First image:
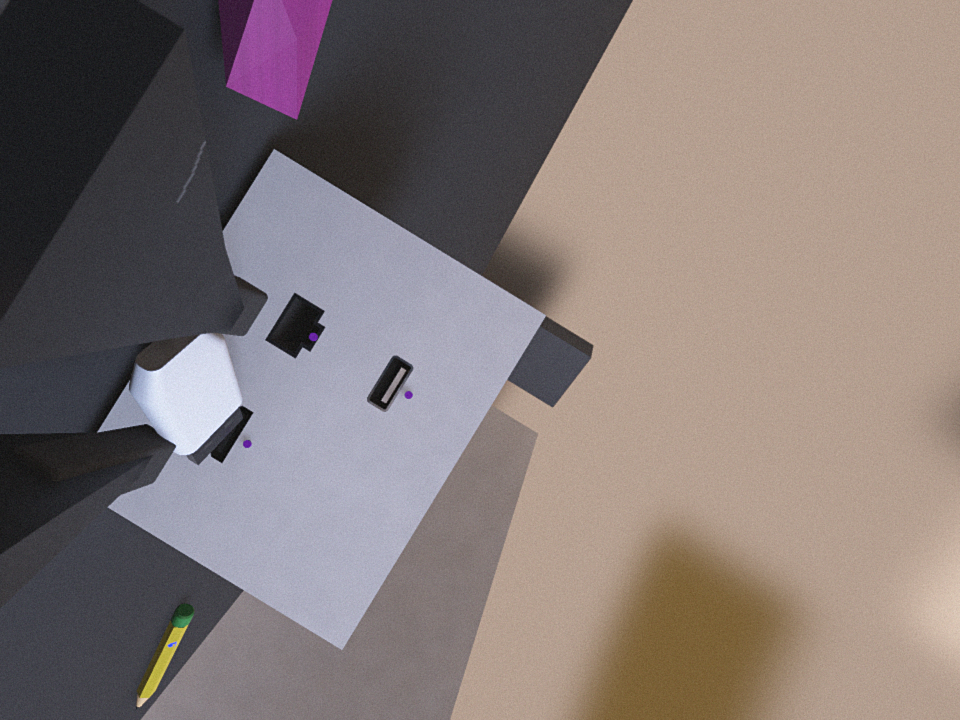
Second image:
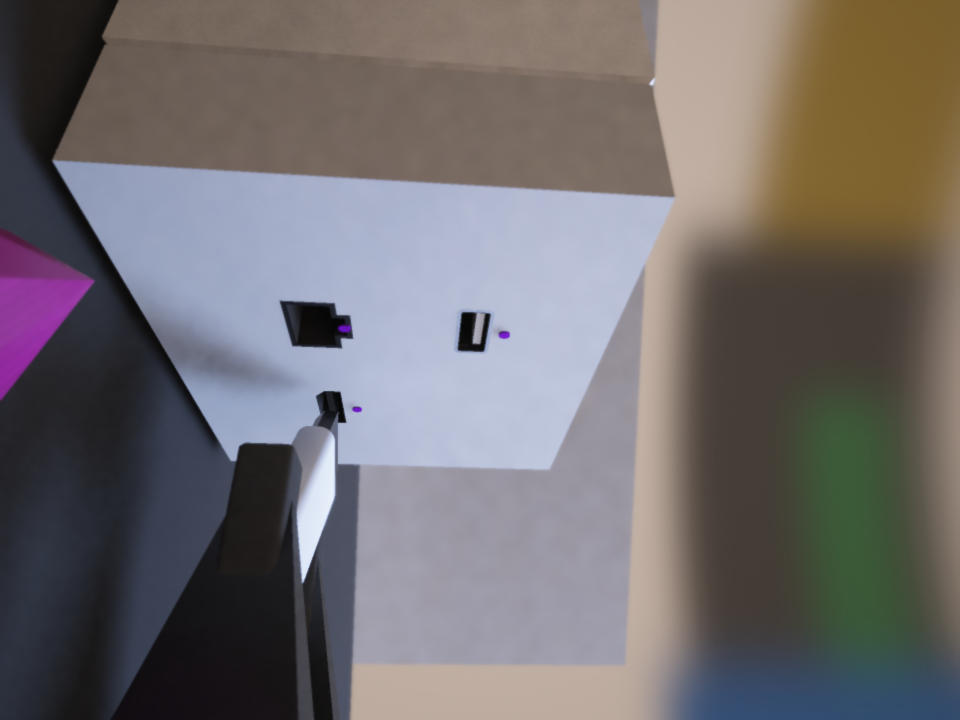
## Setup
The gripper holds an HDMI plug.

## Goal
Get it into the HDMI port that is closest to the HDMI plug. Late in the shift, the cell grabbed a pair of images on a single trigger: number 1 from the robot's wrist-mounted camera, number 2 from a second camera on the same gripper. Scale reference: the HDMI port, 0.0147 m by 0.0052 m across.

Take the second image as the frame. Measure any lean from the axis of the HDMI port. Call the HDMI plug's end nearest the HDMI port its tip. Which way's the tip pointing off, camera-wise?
Away from the camera.

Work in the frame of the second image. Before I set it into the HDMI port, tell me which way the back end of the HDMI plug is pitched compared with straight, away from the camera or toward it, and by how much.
Toward the camera by 33°

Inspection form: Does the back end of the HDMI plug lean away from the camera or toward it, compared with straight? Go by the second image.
The back end leans 33° toward the camera.

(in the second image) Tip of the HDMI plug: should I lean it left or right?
Left.

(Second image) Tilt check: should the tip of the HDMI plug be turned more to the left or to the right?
left
